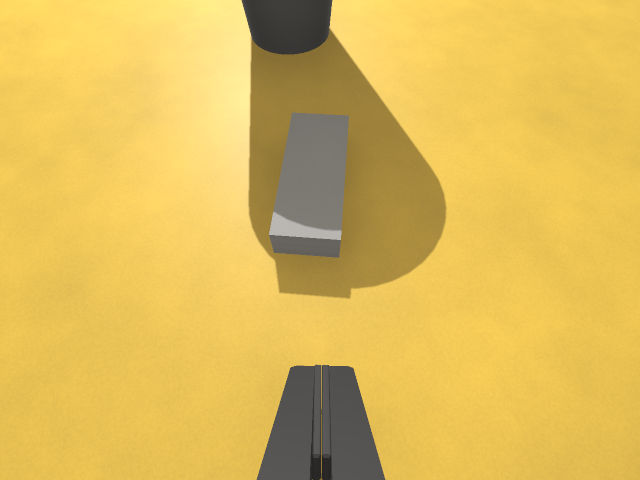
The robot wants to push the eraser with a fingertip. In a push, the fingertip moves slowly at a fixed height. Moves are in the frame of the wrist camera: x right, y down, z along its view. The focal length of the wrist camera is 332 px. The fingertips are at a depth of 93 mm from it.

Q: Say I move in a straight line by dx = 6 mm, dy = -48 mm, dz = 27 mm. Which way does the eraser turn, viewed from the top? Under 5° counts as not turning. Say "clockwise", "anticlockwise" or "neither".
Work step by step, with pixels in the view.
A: The push goes from [321, 374] to [337, 210].
In the view, it goes mostly up.
The center of mass is at [313, 179].
The push's line passes right of the center of mass.
Pushing up, right of the center of mass, turns it counterclockwise.
Answer: anticlockwise

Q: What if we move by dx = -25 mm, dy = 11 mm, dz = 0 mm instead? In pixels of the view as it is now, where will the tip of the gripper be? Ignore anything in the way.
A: [231, 413]
